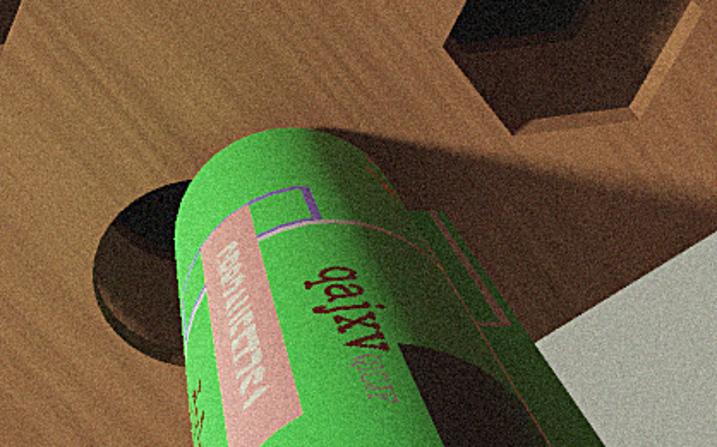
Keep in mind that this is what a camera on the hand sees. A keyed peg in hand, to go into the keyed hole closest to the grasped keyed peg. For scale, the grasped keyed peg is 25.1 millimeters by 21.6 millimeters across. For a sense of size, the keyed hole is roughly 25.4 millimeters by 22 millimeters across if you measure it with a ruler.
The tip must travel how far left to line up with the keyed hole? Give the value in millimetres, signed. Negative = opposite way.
8.7
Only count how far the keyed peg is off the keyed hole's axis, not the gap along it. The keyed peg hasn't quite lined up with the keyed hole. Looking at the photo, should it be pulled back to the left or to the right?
It should be pulled back to the left.
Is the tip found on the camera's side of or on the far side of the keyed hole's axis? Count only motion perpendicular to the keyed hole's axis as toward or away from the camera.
Camera's side
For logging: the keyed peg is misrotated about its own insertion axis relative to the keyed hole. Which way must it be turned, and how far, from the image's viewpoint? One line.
counterclockwise 39 degrees
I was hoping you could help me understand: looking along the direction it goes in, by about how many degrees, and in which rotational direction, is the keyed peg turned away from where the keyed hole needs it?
39° clockwise
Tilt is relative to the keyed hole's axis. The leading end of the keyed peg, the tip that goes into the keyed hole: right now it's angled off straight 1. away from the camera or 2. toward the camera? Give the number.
1
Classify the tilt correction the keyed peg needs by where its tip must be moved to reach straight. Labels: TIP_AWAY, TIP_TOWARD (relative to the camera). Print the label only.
TIP_TOWARD
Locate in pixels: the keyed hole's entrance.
(203, 276)
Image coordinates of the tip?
(289, 239)
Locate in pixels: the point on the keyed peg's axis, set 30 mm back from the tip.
(341, 397)
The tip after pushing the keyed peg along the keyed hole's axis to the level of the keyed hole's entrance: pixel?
(284, 213)
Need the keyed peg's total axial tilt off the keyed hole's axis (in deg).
12°
